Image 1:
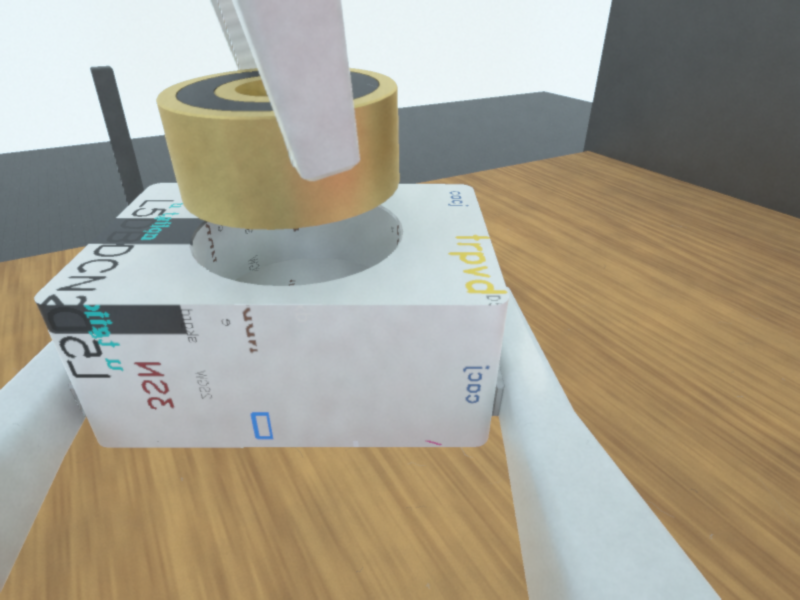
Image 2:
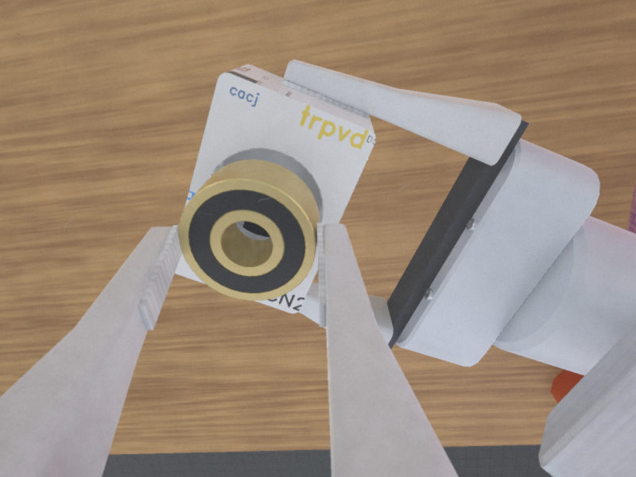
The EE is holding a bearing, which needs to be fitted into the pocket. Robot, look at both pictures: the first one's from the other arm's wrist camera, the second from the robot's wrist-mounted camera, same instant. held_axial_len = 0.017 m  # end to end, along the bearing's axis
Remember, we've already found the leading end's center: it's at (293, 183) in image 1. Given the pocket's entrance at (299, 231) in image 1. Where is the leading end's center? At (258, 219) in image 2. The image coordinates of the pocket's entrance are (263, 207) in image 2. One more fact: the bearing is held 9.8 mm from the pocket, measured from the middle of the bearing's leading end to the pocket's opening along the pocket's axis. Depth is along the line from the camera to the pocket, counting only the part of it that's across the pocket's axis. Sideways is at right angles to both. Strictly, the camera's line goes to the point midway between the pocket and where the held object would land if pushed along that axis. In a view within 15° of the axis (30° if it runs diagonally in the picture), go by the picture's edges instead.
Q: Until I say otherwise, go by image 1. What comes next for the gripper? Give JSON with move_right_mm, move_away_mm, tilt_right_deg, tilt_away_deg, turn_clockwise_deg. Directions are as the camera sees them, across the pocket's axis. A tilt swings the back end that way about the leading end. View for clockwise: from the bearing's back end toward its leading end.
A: {"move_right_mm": 0.2, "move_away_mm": -0.1, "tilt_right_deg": 1, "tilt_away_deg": 0, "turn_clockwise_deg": 0}
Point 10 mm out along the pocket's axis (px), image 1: (294, 182)
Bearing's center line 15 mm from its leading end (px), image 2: (248, 241)
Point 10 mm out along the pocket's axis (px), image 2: (258, 219)
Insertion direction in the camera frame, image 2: [0.05, -0.45, 0.89]
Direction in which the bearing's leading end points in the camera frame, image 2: [0.06, -0.47, 0.88]
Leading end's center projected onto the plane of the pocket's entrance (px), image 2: (263, 207)
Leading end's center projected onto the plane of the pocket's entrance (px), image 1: (298, 230)
